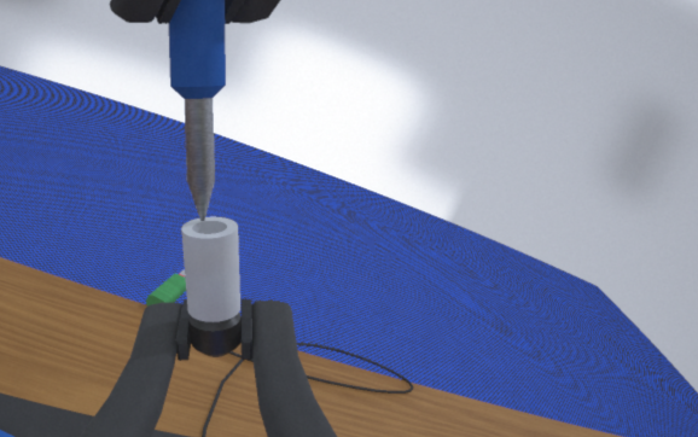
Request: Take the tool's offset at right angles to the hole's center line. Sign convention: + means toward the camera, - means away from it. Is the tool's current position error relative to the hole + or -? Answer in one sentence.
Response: The error is -.
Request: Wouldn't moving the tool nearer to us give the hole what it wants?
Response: Yes
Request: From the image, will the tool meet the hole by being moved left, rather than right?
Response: No
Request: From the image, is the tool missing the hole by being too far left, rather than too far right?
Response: Yes
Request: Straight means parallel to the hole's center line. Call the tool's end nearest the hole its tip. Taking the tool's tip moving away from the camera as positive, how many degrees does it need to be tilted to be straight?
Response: 6°
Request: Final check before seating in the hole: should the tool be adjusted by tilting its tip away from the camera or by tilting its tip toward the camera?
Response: It should be adjusted by tilting its tip 6° away from the camera.
